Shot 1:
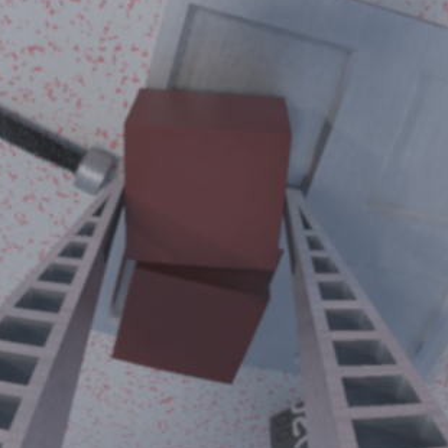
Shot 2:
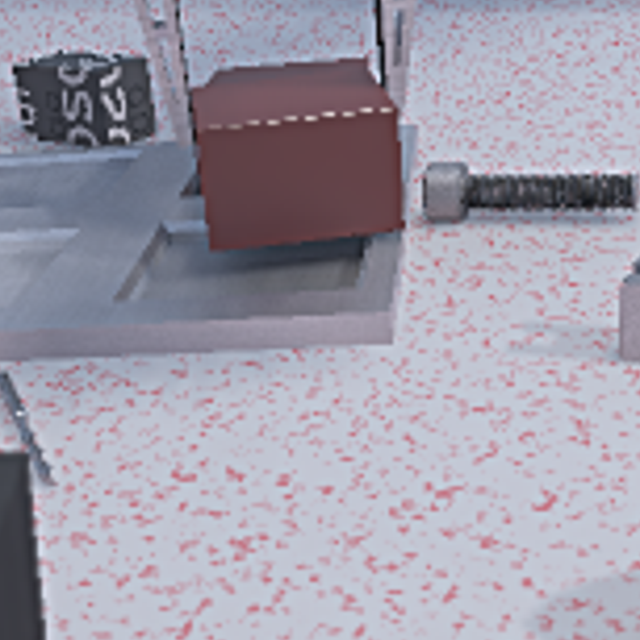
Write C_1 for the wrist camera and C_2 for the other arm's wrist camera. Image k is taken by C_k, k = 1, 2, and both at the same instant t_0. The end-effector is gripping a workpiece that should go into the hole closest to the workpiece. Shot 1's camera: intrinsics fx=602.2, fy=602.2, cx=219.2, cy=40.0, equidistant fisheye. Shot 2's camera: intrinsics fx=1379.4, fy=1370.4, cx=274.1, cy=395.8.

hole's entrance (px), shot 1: [250, 107]
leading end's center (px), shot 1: [208, 157]
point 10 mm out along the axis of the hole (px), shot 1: [251, 119]
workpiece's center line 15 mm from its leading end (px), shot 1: [206, 178]
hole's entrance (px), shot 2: [253, 252]
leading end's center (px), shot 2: [297, 213]
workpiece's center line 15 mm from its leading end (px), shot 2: [292, 155]
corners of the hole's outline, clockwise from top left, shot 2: [168, 224], [370, 212], [354, 285], [122, 297]
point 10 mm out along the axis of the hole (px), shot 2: [249, 213]
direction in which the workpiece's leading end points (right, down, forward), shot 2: [0.09, 0.90, 0.42]
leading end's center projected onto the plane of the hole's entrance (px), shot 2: [298, 224]
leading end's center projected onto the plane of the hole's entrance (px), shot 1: [209, 153]
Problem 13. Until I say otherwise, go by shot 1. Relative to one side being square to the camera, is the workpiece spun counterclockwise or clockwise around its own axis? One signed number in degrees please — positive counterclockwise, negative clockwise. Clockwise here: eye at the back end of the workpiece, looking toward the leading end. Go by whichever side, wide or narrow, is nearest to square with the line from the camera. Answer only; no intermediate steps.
3
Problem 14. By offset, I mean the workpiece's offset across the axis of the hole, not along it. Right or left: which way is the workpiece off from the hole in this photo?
It's off to the left.
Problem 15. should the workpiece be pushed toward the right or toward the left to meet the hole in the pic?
toward the right
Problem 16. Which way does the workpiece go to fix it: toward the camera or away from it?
Toward the camera, 17 mm.
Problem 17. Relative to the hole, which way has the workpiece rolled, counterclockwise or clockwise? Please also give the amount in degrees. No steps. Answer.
12 degrees counterclockwise
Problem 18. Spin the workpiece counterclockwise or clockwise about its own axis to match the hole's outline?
clockwise
